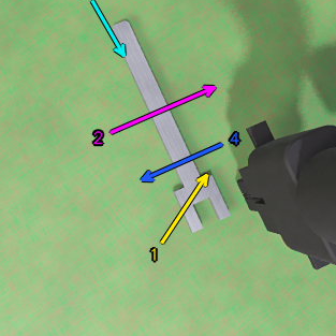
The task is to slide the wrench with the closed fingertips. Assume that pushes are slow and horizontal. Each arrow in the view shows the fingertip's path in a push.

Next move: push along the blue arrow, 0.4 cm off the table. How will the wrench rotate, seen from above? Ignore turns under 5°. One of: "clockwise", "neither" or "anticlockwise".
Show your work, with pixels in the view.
The push goes from (221, 144) to (142, 179).
In the view, it goes mostly left.
The center of mass is at (167, 130).
The push's line passes below the center of mass.
Pushing left, below the center of mass, turns it clockwise.
Answer: clockwise
